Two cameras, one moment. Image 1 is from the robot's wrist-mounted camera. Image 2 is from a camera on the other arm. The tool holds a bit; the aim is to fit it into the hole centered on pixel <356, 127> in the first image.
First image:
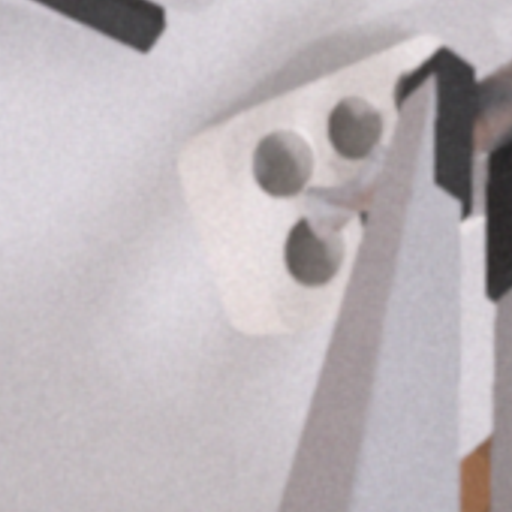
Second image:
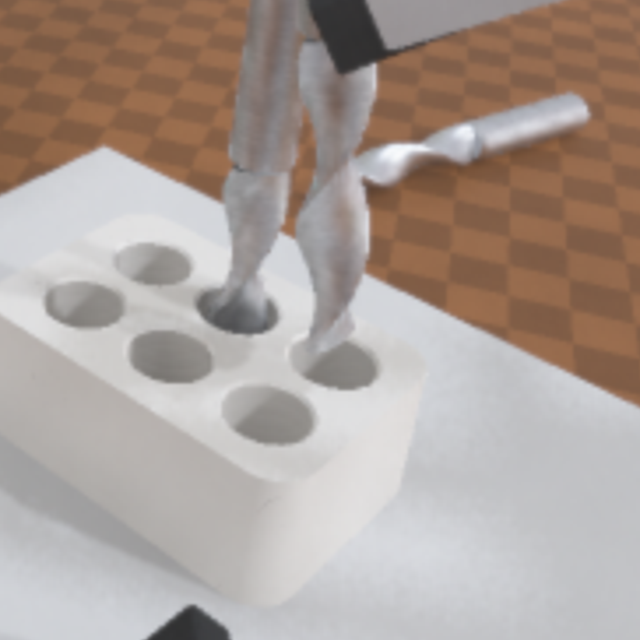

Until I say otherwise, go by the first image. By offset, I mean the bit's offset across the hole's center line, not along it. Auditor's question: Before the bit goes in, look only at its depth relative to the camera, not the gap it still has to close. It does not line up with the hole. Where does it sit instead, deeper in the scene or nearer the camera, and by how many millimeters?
Nearer the camera, 21 mm
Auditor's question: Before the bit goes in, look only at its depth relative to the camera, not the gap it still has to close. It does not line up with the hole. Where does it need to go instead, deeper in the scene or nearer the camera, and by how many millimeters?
Deeper in the scene, 21 mm
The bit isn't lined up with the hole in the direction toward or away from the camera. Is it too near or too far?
Too near
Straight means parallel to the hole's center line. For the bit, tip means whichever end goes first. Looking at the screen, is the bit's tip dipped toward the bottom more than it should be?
Yes
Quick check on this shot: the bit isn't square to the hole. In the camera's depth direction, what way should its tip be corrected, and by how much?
Away from the camera, 3°
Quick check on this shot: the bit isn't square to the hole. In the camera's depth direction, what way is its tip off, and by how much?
Toward the camera, 3°
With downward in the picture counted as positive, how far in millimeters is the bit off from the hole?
+16 mm
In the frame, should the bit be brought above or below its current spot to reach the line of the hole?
Above
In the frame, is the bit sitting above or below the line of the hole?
Below
